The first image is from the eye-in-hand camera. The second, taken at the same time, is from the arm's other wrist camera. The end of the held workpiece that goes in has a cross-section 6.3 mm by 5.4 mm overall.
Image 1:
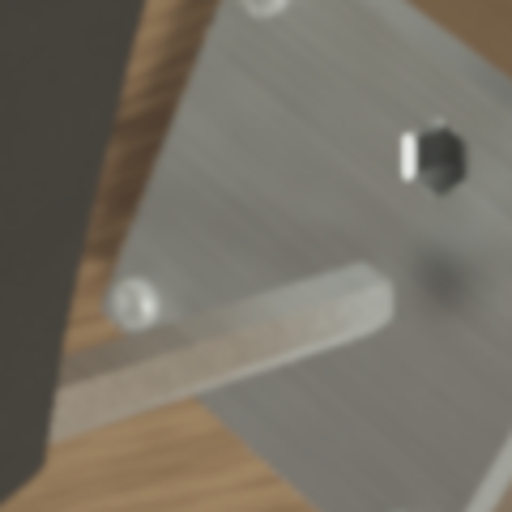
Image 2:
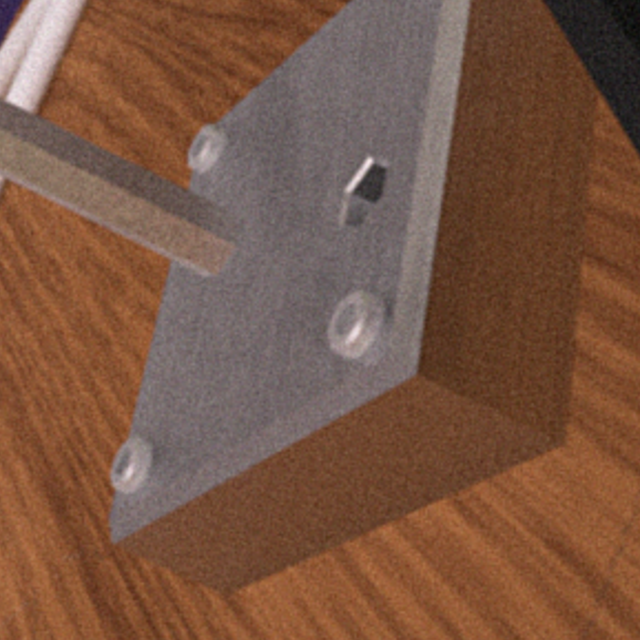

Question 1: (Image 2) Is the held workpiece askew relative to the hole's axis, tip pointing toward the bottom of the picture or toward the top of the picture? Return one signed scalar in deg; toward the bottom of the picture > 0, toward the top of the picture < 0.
1

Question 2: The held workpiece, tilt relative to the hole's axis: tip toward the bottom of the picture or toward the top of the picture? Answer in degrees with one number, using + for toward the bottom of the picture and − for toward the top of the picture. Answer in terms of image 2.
1

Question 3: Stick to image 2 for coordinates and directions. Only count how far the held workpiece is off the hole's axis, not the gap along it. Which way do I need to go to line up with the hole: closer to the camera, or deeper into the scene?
Closer to the camera.

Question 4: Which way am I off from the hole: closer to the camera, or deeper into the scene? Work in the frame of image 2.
Deeper into the scene.
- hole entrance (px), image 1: (435, 159)
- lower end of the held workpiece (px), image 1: (369, 296)
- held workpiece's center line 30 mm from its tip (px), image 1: (121, 378)
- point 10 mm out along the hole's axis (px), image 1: (361, 182)
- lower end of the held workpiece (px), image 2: (226, 248)
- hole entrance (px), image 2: (363, 192)
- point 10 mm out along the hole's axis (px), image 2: (252, 139)
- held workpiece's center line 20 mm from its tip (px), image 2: (15, 144)
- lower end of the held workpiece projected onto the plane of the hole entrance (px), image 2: (284, 275)
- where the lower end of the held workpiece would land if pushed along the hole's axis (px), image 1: (408, 282)

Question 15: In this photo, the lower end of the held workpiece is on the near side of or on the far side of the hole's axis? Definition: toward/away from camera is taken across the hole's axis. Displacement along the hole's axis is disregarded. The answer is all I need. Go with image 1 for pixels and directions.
far side

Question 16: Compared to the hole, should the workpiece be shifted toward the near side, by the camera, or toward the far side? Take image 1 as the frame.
Toward the near side, 6.6 mm.
